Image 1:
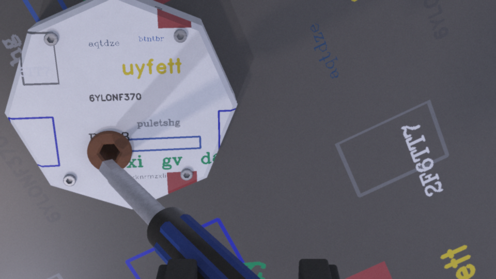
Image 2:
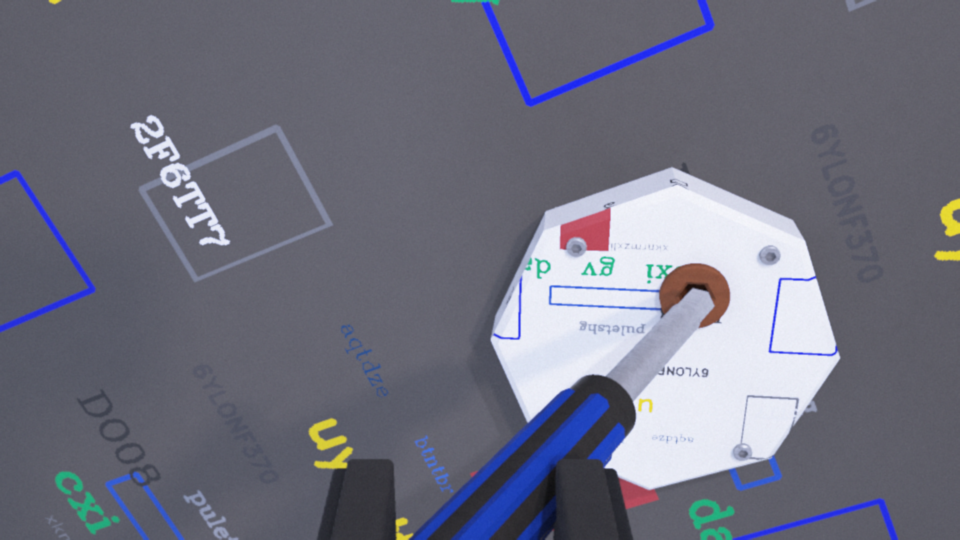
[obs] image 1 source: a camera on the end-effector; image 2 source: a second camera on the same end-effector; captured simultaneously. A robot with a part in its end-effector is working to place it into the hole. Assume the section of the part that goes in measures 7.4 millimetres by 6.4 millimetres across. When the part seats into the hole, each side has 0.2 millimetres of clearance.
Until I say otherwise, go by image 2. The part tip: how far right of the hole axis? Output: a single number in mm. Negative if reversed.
0.9

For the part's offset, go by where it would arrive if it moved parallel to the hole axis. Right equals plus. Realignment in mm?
-0.9 mm

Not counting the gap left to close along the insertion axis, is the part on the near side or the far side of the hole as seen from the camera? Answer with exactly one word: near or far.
near

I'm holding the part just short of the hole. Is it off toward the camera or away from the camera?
It's off toward the camera.

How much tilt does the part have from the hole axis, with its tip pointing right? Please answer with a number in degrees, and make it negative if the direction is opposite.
25

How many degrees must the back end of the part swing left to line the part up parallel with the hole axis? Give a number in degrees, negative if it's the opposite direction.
-25
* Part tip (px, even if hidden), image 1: [107, 167]
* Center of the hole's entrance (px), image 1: [109, 153]
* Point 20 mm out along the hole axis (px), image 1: [103, 175]
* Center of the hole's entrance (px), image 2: [695, 298]
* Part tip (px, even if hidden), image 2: [699, 301]
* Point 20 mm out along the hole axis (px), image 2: [704, 336]
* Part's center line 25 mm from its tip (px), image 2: [659, 345]
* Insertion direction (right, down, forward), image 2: [0.11, -0.40, 0.91]
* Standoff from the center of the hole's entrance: 7.4 mm
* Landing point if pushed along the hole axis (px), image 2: [696, 288]
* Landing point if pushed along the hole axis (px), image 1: [109, 159]

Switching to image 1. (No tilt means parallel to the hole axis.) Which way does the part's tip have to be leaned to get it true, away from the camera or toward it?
Toward

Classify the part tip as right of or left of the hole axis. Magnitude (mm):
0.8 mm right

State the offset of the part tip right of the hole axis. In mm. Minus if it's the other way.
0.8

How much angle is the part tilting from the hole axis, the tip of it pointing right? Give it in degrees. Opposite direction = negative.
-24

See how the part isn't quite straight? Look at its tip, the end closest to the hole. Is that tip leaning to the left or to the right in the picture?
Left
